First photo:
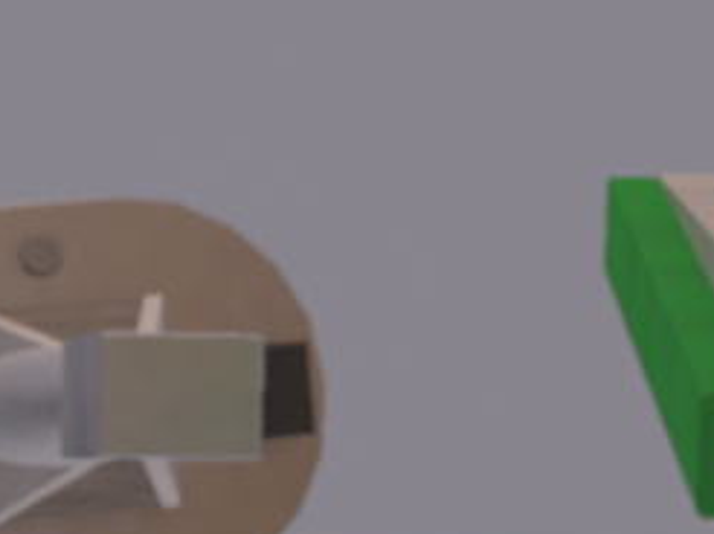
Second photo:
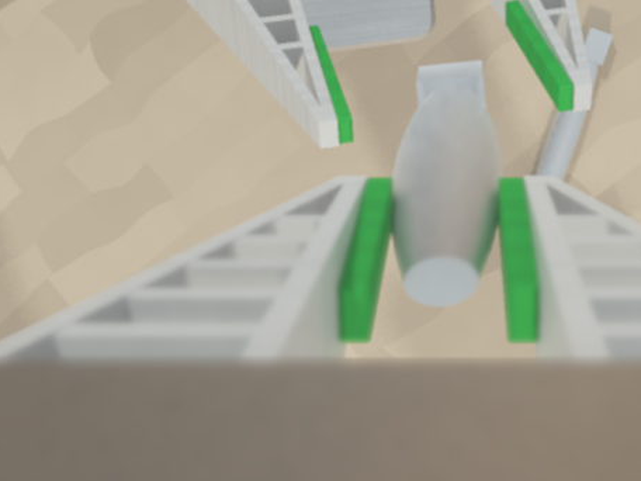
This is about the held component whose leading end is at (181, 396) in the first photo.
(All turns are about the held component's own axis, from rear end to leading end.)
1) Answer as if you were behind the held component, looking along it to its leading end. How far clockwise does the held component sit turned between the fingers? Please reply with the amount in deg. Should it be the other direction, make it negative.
-5.8

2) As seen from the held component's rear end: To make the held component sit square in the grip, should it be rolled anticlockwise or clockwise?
clockwise

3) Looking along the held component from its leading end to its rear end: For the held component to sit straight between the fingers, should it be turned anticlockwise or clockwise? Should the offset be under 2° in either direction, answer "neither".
anticlockwise

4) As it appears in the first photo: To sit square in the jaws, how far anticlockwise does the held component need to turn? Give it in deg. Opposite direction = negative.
5.8
